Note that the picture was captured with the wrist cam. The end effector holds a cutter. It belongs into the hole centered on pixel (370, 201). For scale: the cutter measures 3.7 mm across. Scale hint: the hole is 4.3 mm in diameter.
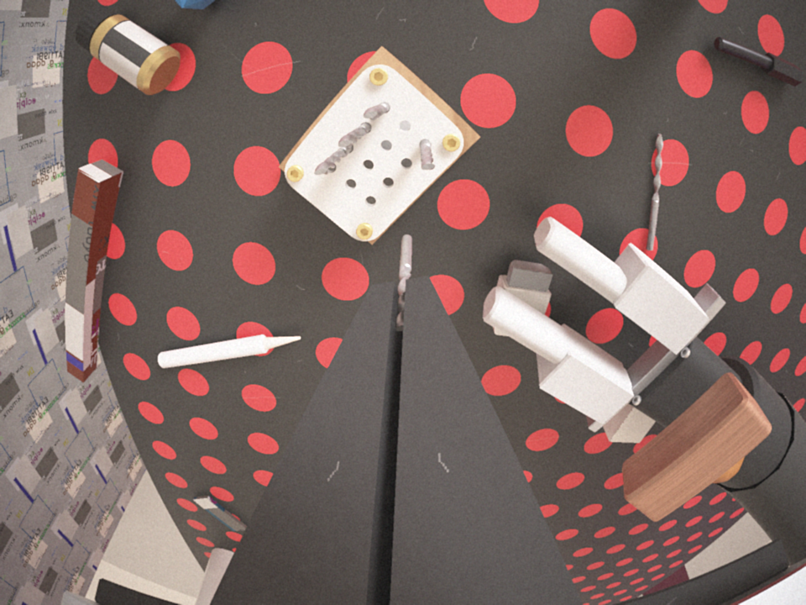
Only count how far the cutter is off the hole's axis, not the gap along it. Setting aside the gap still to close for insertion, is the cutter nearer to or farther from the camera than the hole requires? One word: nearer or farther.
farther

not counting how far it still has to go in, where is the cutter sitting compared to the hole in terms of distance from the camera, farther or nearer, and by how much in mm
farther, 9 mm

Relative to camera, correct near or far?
Near

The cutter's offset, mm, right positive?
16 mm

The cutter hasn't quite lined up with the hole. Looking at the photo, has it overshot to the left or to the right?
It has overshot to the right.
